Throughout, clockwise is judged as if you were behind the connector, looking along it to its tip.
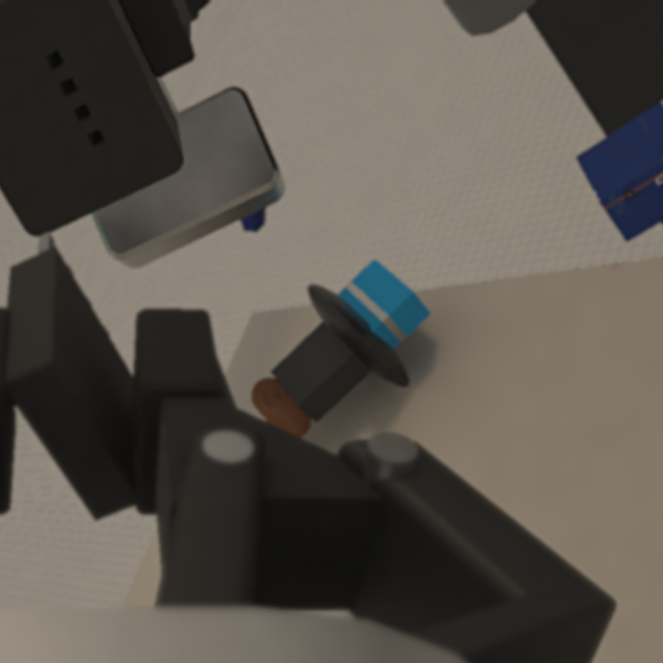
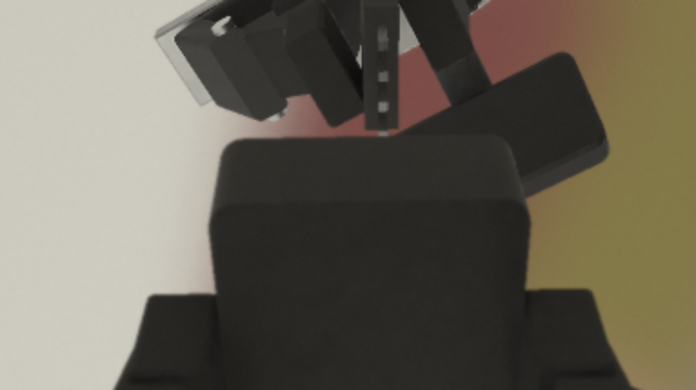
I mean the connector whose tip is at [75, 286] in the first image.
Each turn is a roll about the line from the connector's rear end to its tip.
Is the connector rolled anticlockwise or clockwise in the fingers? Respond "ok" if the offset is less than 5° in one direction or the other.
Anticlockwise

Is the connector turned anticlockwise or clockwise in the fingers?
Anticlockwise
